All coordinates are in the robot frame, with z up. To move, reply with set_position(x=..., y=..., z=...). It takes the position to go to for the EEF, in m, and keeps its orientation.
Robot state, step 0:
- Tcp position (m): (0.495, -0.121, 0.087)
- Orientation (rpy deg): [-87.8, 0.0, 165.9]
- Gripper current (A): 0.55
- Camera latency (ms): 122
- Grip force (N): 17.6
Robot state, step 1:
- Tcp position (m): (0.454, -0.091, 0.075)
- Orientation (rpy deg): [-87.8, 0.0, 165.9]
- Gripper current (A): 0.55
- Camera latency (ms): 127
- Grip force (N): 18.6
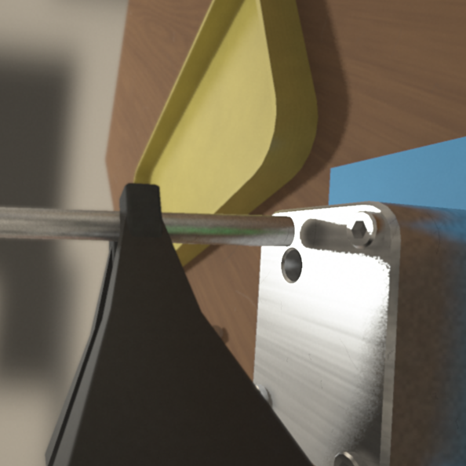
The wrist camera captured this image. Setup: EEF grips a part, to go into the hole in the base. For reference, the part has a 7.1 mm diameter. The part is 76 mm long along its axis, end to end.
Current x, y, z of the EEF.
(0.454, -0.091, 0.075)

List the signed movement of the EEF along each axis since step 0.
(-0.041, 0.030, -0.012)

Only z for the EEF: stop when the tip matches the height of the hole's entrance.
set_position(x=0.454, y=-0.091, z=0.072)
